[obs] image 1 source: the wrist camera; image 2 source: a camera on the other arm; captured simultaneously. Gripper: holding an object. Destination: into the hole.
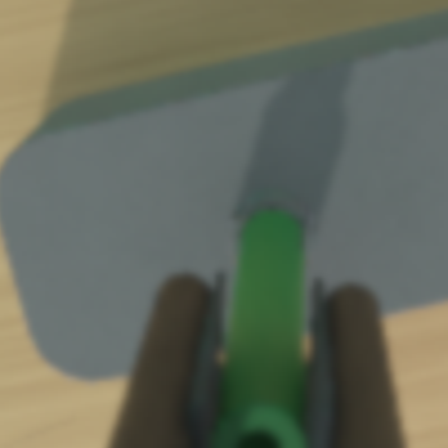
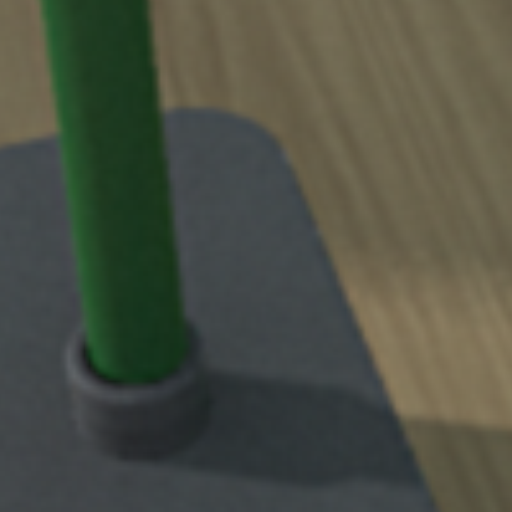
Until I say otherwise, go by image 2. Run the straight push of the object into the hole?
Yes. It's lined up and straight, so slide it straight in.
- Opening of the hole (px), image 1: (272, 241)
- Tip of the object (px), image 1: (272, 239)
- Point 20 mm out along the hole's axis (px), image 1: (269, 280)
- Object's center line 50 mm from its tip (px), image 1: (265, 354)
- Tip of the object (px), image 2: (138, 347)
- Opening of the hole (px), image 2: (135, 349)
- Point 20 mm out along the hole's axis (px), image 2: (109, 151)
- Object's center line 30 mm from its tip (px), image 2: (99, 40)
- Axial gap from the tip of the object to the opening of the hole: 0.2 mm
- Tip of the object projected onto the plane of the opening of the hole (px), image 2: (139, 349)
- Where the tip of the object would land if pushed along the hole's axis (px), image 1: (272, 239)
